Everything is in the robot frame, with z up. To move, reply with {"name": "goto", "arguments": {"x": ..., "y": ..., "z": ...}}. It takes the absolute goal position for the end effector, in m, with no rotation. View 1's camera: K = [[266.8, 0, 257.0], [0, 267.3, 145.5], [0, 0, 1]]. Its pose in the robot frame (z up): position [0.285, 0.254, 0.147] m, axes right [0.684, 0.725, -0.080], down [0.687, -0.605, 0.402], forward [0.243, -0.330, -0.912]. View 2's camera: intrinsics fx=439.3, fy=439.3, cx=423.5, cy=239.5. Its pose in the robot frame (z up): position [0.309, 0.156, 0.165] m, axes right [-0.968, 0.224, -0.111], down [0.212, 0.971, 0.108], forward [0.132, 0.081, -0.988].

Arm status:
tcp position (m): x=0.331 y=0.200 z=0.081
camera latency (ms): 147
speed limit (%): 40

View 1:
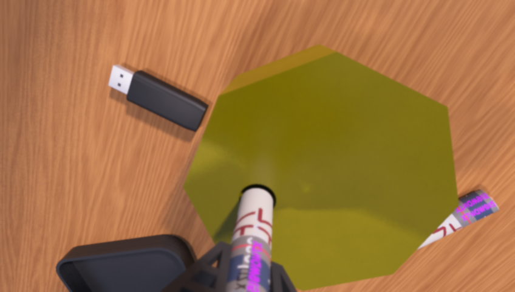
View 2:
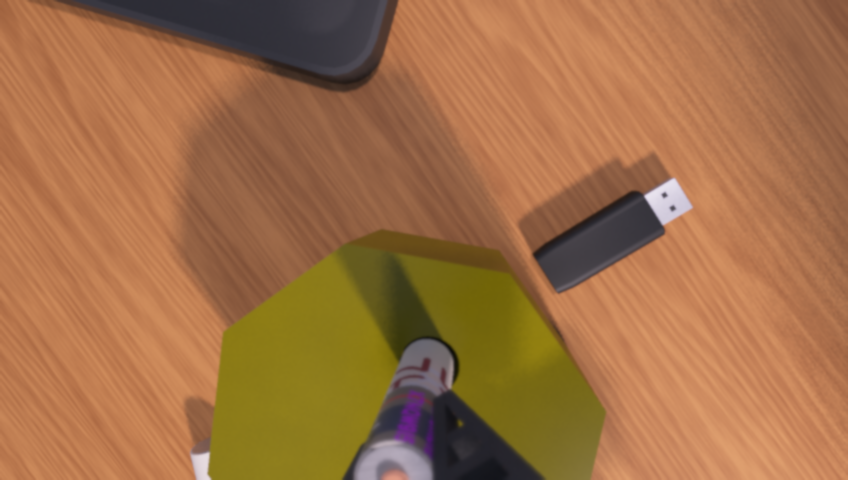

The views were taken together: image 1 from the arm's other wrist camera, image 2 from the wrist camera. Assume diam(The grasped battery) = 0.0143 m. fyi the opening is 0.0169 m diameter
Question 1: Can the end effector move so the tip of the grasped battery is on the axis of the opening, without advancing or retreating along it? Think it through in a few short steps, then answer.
Now at x=0.331 y=0.200 z=0.081
Move by x=0.000 y=0.001 z=0.000
x: 0.331 + 0.000 = 0.331
y: 0.200 + 0.001 = 0.201
z: 0.081 + 0.000 = 0.081
Answer: {"name": "goto", "arguments": {"x": 0.331, "y": 0.201, "z": 0.081}}
